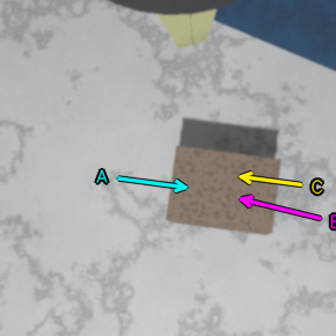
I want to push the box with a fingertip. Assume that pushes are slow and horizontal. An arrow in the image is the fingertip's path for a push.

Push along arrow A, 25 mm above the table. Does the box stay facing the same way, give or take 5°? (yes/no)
yes

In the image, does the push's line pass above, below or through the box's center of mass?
Through it

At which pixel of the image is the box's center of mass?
[223, 192]

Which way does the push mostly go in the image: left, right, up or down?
right

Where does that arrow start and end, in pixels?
From [119, 178] to [185, 187]
